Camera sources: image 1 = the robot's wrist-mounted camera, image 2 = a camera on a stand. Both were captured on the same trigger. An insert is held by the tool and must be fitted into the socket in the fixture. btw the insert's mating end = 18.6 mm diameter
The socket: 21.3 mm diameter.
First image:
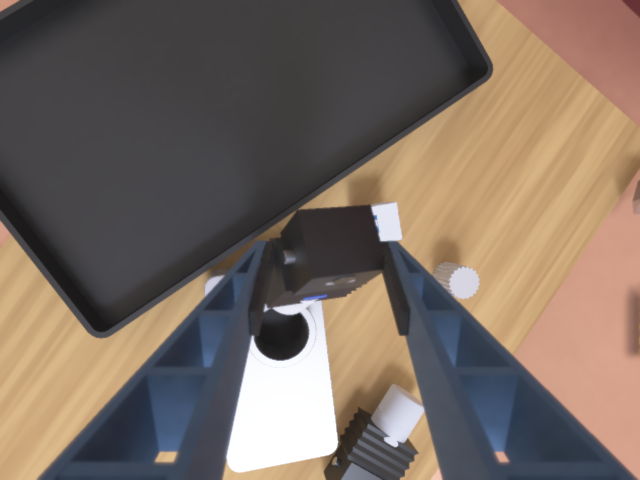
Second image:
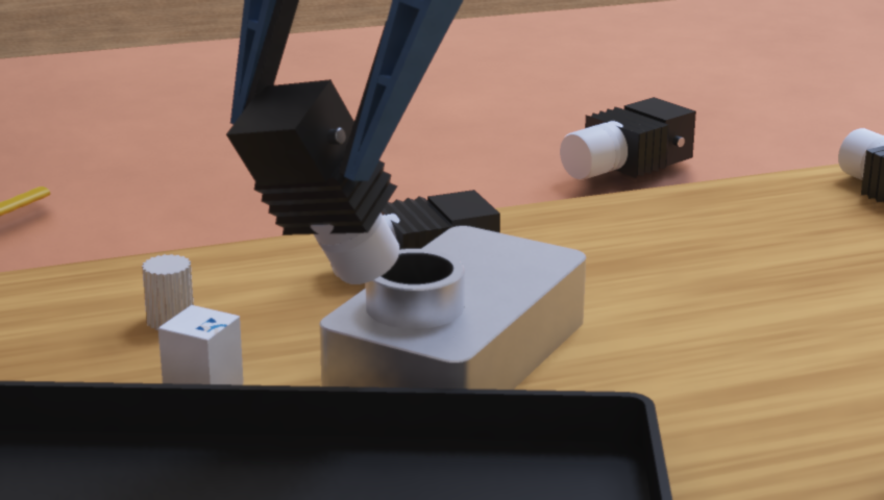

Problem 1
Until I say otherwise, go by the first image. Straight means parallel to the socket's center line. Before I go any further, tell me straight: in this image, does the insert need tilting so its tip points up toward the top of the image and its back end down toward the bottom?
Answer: Yes

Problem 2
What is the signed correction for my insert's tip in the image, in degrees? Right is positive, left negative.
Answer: 12°

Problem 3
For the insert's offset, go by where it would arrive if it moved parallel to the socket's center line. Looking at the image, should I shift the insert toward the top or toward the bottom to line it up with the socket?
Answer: Shift it toward the bottom of the image.

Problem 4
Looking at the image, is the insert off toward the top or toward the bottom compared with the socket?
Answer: It's off toward the top of the image.

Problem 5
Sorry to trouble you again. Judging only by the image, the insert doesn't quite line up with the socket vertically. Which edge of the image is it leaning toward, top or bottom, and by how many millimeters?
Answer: Top, 18.5 mm

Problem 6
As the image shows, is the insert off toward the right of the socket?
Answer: Yes

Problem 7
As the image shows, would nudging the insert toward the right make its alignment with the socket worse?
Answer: Yes
